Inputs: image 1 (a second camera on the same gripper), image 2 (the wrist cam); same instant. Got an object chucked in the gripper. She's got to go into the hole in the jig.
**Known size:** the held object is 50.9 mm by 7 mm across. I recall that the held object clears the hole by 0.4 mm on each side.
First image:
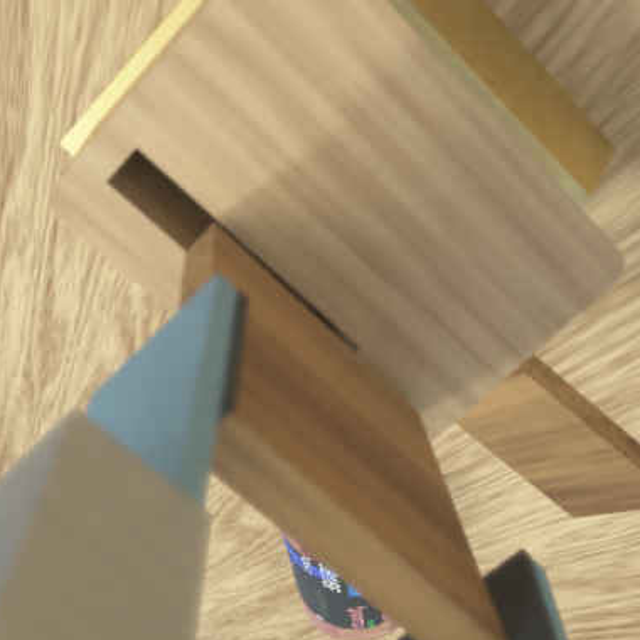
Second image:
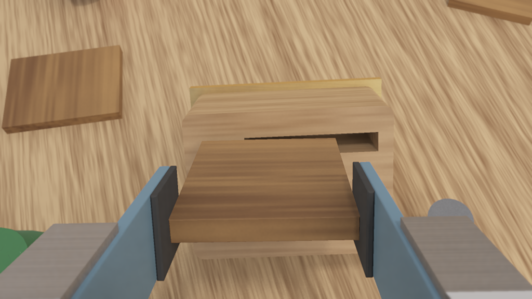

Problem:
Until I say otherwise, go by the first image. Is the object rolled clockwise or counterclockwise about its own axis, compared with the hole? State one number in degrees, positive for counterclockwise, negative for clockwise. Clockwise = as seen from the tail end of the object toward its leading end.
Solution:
-1
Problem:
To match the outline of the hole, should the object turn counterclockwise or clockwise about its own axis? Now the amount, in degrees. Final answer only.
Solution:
1° counterclockwise
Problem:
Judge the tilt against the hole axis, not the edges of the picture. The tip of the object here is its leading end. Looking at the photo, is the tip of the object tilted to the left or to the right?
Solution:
To the left.
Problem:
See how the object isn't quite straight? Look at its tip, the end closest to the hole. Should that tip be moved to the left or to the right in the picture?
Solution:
Right
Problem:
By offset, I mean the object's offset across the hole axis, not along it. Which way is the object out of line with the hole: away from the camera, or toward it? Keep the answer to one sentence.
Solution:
It is out of line away from the camera.
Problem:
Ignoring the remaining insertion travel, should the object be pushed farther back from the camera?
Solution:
No.
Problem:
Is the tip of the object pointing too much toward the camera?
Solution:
No
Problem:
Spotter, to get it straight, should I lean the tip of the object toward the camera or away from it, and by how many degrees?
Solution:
Toward the camera, 2°
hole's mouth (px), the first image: (238, 268)
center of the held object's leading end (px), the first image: (307, 335)
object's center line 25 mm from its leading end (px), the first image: (318, 395)
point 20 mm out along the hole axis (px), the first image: (235, 311)
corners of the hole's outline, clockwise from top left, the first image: (136, 147), (360, 347), (329, 376), (105, 181)
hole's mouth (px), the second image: (311, 144)
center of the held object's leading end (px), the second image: (268, 147)
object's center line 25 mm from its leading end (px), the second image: (267, 171)
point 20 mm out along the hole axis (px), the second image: (314, 160)
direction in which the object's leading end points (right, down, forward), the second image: [0.02, -0.33, 0.94]
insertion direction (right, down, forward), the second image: [0.02, -0.29, 0.96]
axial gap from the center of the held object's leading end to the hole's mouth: 2.6 mm
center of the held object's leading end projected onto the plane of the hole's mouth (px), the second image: (268, 146)
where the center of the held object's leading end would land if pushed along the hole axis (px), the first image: (306, 329)
